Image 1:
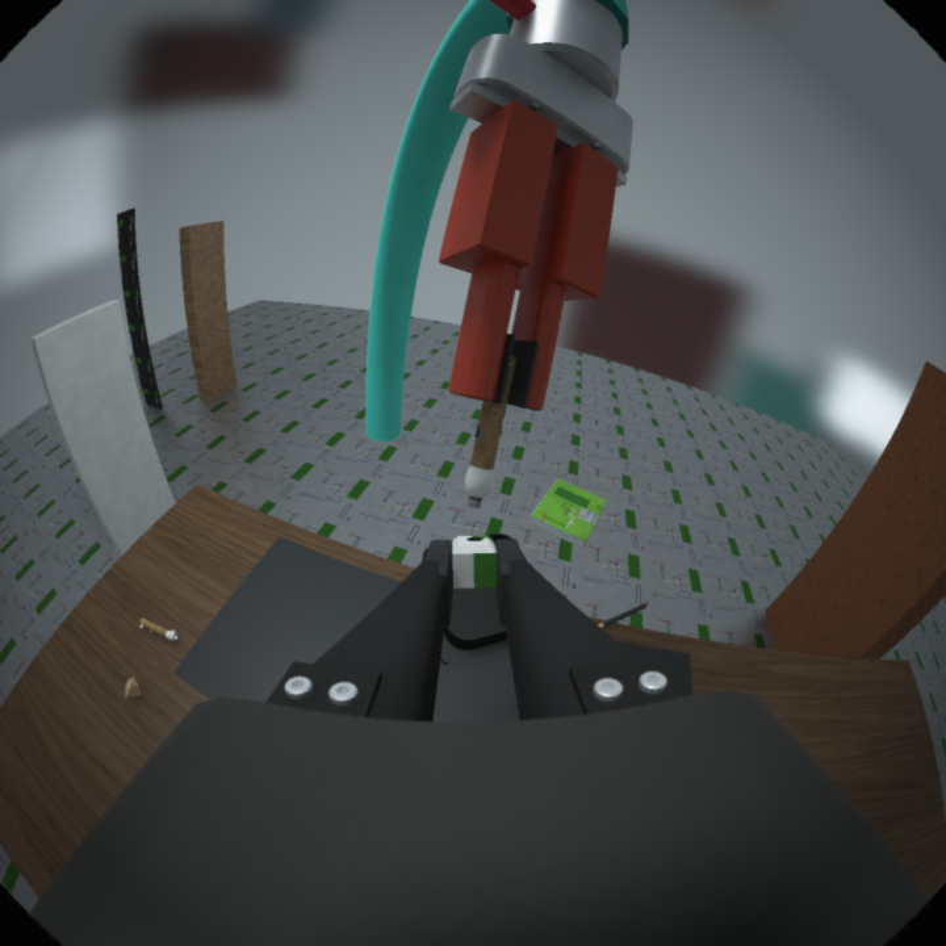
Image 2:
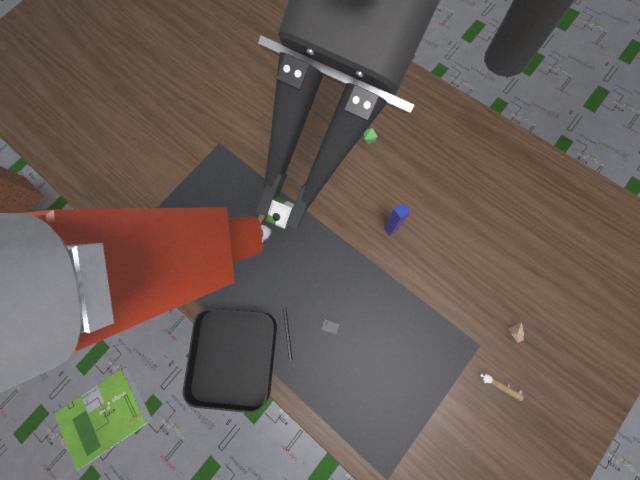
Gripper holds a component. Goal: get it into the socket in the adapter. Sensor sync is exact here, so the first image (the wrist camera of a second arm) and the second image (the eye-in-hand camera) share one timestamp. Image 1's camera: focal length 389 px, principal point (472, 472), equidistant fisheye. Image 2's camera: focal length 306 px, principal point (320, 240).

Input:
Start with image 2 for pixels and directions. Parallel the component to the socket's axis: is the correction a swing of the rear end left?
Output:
No
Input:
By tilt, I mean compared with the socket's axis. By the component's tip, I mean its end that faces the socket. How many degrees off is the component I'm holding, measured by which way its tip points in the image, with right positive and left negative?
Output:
9°
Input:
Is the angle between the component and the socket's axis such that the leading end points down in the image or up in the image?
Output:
Down
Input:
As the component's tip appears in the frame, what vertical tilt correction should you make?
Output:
Tip tilted up
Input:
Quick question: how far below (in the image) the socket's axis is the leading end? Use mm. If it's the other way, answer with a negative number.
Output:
8.6
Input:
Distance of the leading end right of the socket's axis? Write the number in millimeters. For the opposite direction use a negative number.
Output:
-3.5
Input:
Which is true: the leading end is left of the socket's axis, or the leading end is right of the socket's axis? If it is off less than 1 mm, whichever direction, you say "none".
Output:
Left
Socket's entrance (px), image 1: (474, 539)
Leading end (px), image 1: (473, 505)
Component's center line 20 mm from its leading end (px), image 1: (483, 458)
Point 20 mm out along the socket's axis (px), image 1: (474, 488)
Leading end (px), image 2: (268, 231)
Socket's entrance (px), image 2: (276, 216)
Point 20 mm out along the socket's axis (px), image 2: (268, 223)
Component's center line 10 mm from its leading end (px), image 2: (261, 232)
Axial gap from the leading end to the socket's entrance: 11.4 mm
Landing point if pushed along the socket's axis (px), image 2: (272, 227)
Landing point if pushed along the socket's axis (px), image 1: (474, 532)
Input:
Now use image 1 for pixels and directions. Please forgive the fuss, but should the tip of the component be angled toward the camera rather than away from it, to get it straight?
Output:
Yes
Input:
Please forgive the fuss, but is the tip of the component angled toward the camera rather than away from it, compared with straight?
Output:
No
